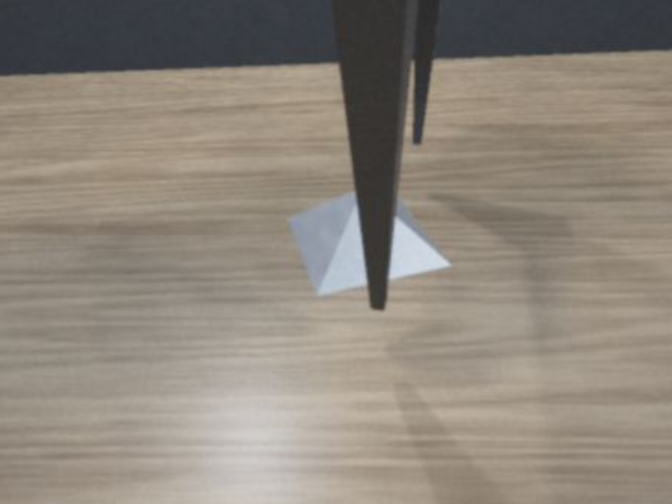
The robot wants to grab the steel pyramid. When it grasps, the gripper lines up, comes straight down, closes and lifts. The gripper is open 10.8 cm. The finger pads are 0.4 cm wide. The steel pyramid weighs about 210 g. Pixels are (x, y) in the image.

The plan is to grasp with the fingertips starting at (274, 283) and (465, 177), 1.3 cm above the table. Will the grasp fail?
Yes.
